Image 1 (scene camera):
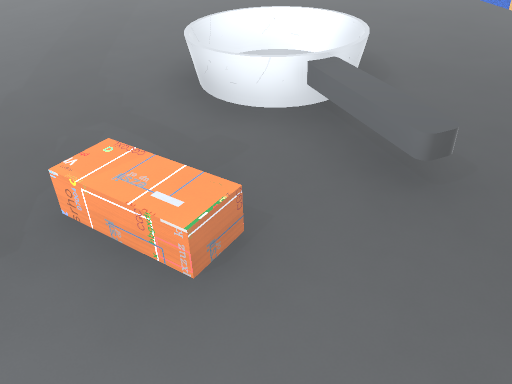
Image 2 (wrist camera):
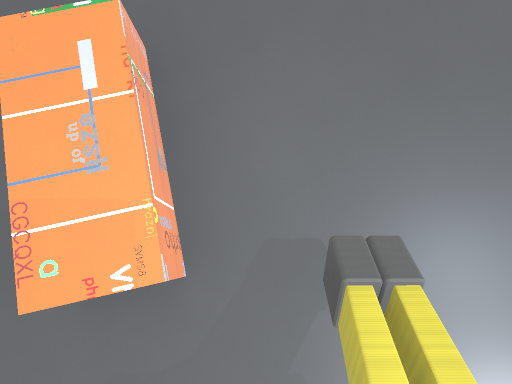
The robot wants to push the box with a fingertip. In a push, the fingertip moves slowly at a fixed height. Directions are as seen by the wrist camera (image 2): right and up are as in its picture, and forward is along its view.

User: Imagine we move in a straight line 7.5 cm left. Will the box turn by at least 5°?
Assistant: Yes

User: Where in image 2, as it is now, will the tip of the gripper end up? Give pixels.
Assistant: (66, 258)

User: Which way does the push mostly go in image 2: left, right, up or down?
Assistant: left

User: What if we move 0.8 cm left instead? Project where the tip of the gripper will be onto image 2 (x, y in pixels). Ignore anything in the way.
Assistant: (328, 259)
